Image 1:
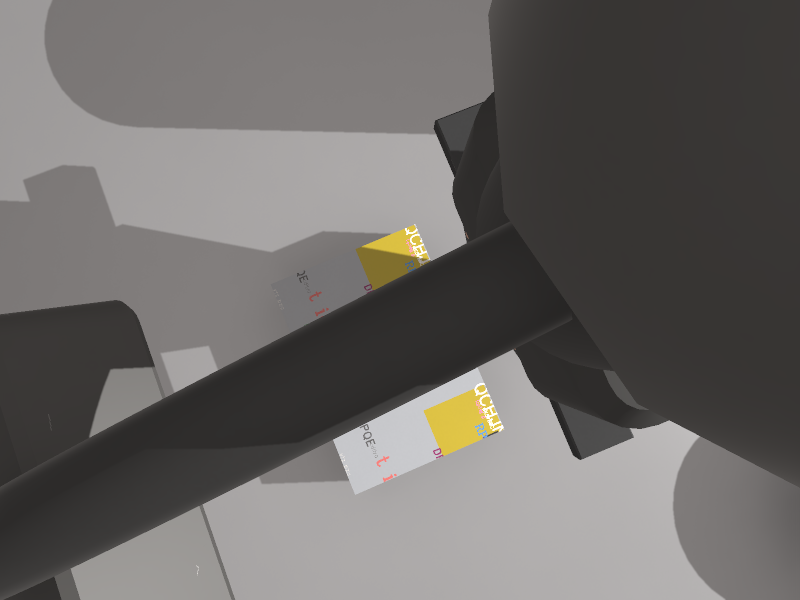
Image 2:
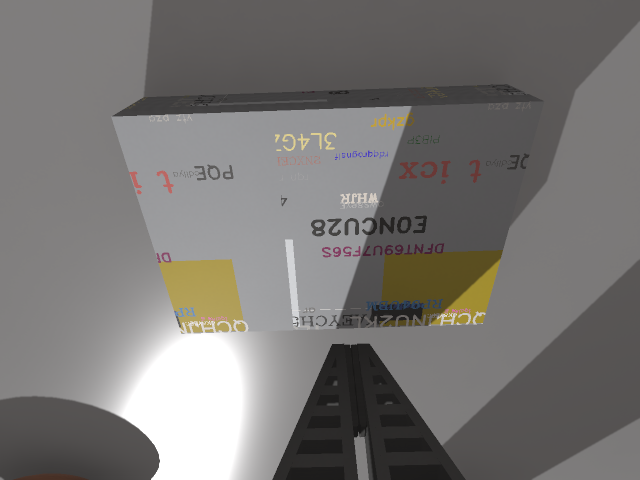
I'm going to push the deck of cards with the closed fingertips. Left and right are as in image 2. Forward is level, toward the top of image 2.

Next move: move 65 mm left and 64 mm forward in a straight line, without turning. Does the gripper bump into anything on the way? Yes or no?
Yes
